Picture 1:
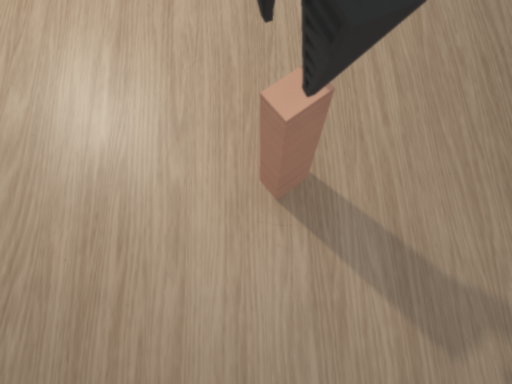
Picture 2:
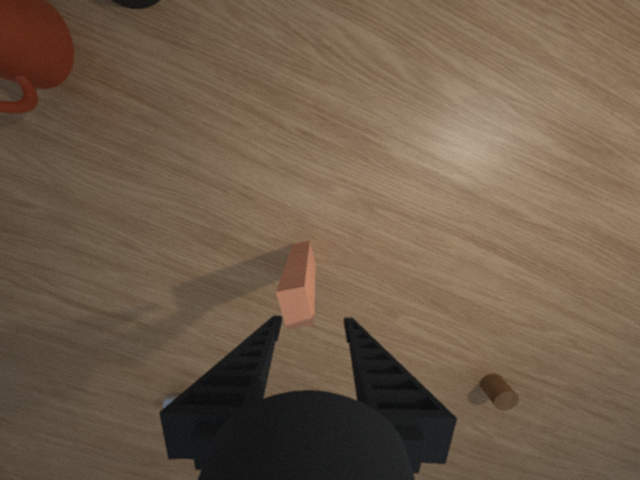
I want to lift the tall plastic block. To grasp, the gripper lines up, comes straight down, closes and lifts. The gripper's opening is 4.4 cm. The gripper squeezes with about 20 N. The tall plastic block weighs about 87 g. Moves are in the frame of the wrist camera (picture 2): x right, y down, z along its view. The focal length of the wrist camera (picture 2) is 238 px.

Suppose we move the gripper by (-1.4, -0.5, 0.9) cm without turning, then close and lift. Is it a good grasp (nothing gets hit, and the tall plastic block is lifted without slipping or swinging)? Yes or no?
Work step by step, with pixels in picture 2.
Open fingertips: (266, 308) and (324, 309)
Their height above the table: 13.2 cm
Way in: clear.
Between the pads: nothing. They close 0.5 cm short of it.
Answer: No

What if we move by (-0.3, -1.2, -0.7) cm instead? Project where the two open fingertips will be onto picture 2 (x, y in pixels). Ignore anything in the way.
(276, 304) and (340, 305)

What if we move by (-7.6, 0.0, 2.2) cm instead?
(192, 309) and (247, 310)
